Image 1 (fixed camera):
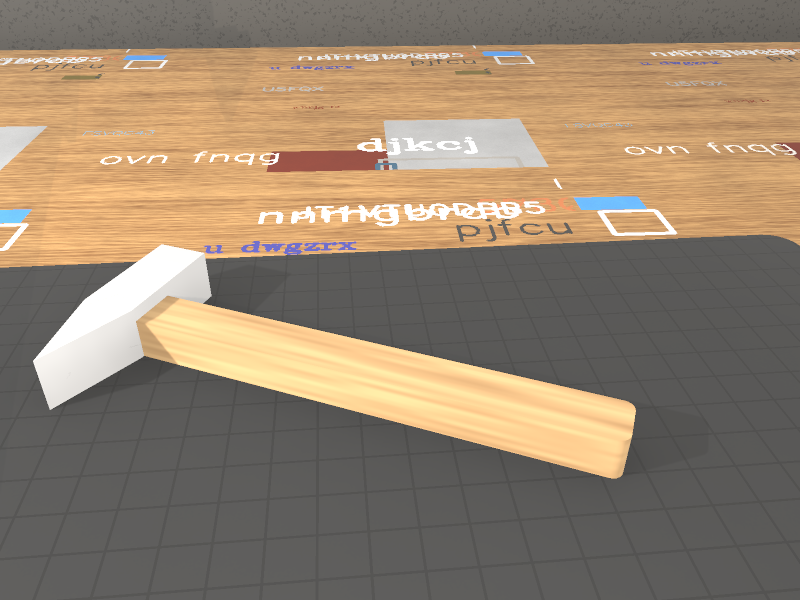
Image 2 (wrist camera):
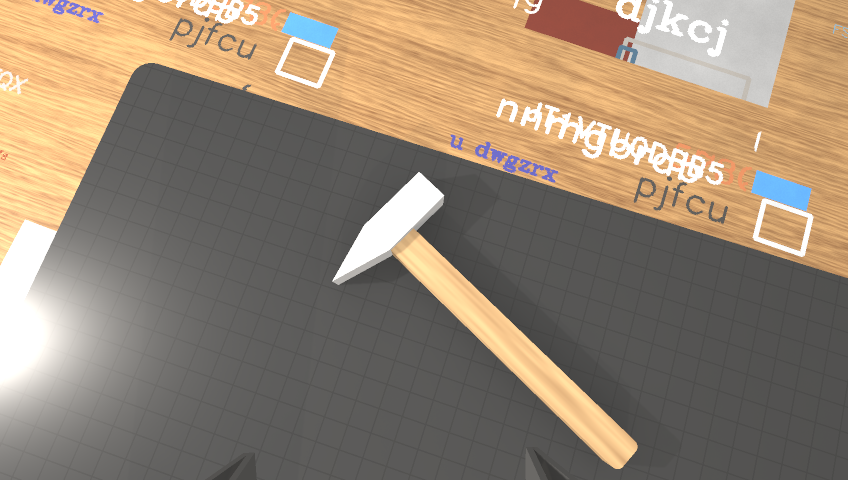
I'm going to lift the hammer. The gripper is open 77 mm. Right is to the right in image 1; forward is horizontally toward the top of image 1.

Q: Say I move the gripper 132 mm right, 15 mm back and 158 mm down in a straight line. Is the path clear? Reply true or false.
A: false
